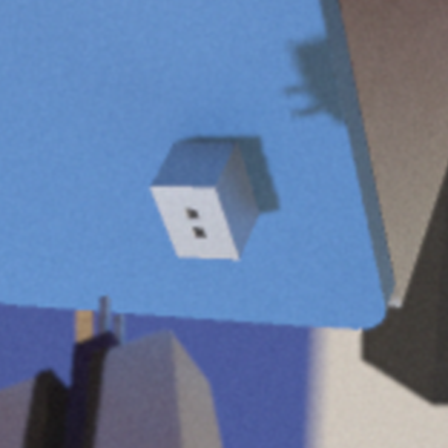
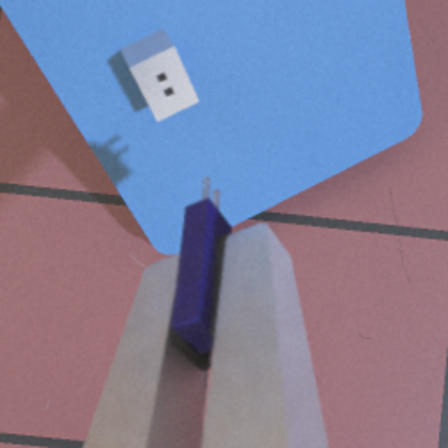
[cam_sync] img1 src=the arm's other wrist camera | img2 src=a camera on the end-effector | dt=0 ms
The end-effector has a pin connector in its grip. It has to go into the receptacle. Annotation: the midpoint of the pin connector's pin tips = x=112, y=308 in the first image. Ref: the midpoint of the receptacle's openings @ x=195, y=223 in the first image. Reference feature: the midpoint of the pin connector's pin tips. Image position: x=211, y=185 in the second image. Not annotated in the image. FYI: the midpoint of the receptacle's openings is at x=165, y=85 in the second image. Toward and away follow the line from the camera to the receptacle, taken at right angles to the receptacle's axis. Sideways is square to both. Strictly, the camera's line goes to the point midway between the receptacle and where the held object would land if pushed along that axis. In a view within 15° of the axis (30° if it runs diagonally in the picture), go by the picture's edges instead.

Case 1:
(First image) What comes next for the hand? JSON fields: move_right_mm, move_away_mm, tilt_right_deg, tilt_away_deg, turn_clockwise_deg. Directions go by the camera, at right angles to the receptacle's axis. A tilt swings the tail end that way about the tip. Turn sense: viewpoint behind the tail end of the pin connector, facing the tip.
{"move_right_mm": 3.4, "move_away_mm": 5.8, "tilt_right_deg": -17, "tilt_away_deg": 14, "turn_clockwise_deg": 10}
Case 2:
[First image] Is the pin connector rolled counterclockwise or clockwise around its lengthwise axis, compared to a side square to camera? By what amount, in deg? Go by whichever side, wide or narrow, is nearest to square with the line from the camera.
Can't tell exactly from this view: probably between 22° counterclockwise and 54° counterclockwise. A closer look or another angle would help.
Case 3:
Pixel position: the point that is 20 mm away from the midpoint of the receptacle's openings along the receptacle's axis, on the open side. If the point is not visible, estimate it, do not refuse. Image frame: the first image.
x=121, y=372
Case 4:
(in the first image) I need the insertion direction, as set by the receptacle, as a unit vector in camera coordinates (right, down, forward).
[0.35, -0.78, 0.51]
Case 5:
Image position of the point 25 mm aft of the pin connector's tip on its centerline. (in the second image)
x=199, y=332
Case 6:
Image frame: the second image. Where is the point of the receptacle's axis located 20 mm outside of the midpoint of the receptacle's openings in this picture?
x=202, y=152
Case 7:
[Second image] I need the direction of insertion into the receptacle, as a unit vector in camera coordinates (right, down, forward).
[-0.35, -0.63, 0.69]
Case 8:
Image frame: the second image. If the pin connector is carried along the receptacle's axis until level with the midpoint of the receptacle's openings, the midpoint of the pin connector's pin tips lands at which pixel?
x=178, y=123
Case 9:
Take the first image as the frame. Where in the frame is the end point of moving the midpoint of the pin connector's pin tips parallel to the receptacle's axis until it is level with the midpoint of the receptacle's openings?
x=183, y=172
